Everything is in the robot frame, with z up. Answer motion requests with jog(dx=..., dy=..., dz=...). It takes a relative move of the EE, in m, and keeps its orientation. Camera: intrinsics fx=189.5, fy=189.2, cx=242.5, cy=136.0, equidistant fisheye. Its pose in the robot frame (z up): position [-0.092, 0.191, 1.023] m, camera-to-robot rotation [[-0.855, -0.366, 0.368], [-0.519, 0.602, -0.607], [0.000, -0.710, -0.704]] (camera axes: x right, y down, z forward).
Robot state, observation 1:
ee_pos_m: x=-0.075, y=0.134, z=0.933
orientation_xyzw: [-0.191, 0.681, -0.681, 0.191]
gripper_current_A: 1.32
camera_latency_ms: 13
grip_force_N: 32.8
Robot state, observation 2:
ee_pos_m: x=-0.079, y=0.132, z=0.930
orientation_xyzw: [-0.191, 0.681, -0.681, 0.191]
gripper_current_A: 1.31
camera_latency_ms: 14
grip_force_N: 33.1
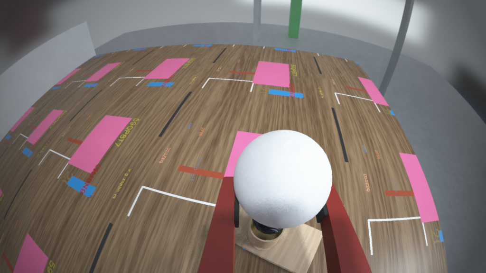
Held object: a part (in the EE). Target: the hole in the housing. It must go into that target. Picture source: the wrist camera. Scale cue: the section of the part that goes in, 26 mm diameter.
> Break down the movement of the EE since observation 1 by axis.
x=-0.004, y=-0.002, z=-0.003
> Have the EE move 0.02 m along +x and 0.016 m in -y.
jog(dx=0.020, dy=-0.016, dz=0.000)
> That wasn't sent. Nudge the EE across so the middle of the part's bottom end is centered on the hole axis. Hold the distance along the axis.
jog(dx=0.000, dy=0.000, dz=0.000)
